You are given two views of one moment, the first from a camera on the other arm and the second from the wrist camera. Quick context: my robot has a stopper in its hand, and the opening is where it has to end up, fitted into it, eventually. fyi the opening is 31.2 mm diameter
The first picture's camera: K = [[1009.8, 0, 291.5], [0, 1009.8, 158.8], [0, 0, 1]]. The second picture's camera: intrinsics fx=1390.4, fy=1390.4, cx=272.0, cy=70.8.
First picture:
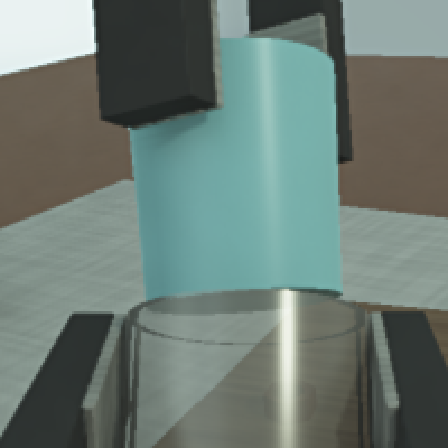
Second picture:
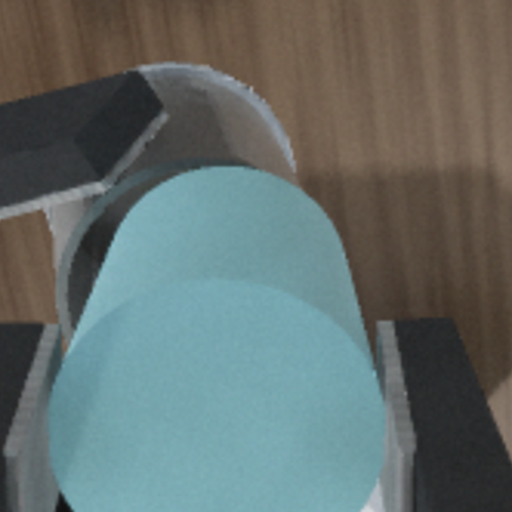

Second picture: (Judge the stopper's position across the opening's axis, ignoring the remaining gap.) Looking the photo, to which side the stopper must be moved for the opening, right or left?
Left

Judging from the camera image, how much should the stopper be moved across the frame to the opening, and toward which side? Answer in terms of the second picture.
3.8 mm toward the left

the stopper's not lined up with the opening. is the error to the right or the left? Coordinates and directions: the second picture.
to the right

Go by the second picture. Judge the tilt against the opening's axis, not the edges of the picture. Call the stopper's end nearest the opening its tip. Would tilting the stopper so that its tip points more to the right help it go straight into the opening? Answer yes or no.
no

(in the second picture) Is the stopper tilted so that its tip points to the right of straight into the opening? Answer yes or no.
yes

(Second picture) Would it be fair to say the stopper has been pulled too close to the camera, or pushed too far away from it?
pulled

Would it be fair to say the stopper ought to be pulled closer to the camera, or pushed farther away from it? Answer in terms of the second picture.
pushed
